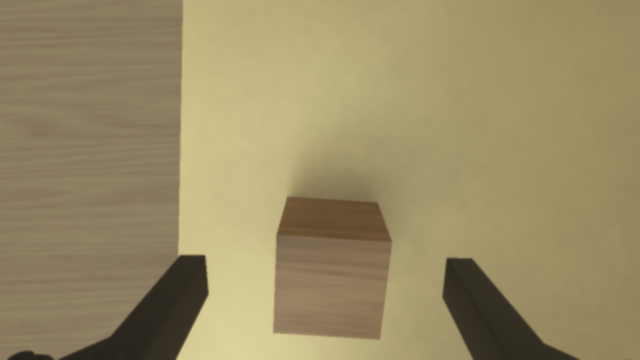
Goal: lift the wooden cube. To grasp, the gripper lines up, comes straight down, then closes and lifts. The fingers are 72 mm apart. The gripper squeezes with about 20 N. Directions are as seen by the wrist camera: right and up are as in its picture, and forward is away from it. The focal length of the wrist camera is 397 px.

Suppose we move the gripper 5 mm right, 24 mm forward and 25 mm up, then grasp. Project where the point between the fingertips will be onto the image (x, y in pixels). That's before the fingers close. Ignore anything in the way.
(337, 191)

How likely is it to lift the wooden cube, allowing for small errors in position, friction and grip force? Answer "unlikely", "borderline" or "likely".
unlikely

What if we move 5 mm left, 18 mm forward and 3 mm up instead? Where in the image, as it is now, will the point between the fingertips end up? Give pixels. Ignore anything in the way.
(311, 254)

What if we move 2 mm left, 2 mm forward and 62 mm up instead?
(317, 75)

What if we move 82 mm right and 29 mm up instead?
(595, 181)

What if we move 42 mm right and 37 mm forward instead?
(430, 254)

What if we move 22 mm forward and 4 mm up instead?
(324, 250)
